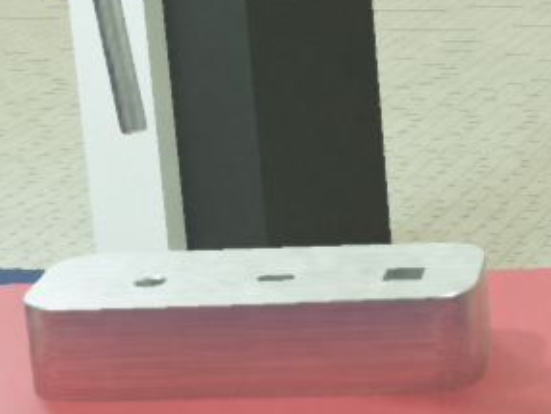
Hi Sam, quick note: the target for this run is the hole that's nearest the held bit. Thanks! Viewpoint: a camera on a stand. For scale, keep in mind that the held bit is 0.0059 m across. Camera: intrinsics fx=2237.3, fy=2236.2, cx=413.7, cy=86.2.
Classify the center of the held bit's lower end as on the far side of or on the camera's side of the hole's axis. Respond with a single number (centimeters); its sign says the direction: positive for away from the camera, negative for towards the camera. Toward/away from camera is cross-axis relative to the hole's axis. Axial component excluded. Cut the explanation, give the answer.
-0.26
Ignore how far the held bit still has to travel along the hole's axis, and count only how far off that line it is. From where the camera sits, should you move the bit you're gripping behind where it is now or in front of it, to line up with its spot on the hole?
Behind
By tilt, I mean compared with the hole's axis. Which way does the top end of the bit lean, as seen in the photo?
Left
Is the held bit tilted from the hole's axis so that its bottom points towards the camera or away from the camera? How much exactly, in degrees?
7° towards
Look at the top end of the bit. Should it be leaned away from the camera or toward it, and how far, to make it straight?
Toward the camera, 7 degrees
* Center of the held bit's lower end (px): (134, 132)
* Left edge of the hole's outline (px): (134, 283)
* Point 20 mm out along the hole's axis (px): (140, 194)
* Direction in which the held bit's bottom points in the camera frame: [0.19, 0.97, 0.13]
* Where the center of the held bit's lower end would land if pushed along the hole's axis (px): (150, 285)
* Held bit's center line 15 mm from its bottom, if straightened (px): (127, 64)
